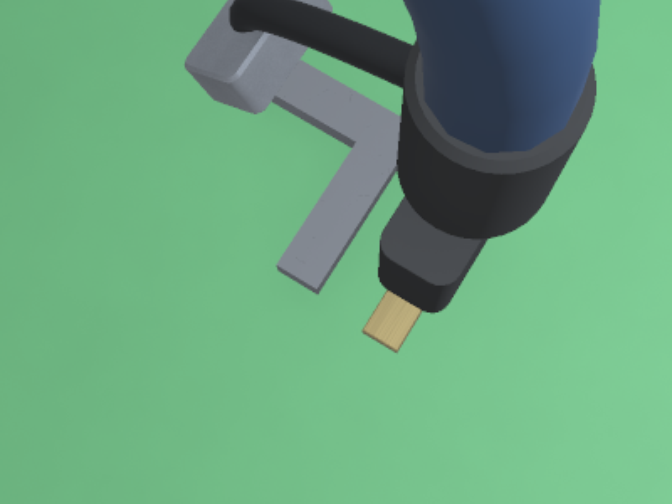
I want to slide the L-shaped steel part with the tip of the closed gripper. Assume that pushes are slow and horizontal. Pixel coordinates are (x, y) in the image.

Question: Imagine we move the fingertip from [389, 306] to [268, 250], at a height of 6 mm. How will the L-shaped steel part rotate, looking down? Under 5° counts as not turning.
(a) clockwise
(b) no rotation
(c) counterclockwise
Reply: a
